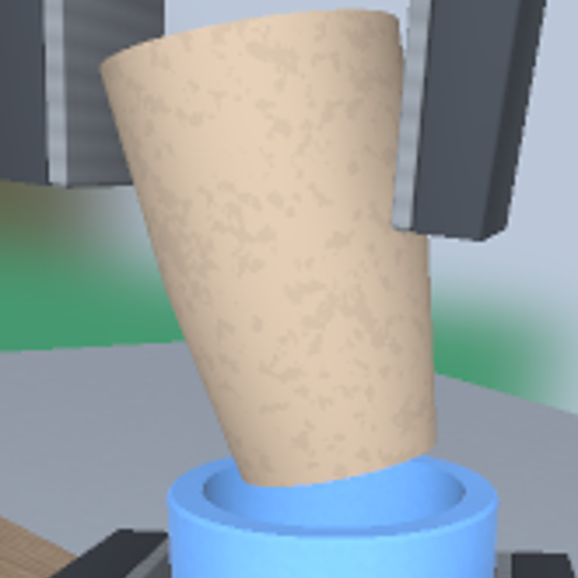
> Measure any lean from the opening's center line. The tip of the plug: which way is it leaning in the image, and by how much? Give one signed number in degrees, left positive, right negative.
-12°
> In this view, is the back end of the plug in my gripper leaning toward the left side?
Yes
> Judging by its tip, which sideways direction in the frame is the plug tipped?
Right
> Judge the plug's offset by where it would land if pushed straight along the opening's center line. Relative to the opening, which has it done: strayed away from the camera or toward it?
away
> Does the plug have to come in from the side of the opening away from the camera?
Yes
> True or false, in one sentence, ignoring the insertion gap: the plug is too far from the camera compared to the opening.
True, it is too far from the camera.
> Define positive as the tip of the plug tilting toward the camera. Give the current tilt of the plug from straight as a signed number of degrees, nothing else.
3
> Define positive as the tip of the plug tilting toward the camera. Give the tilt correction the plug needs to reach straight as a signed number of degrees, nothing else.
-3
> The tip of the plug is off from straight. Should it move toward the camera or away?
away
